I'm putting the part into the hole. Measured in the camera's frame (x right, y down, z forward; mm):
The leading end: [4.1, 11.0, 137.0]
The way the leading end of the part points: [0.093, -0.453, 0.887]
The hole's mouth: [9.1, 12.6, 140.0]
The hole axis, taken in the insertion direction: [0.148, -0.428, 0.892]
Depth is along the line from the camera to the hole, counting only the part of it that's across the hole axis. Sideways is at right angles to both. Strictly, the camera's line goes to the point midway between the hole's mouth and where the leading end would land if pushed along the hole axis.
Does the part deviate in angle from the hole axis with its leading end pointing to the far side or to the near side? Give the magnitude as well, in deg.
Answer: 0.9 deg to the near side
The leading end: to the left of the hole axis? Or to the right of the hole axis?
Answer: Left
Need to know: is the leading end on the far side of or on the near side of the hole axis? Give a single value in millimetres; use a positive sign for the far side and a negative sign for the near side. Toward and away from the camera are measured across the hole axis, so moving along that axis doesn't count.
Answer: -2.0
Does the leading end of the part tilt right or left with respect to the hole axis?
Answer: Left
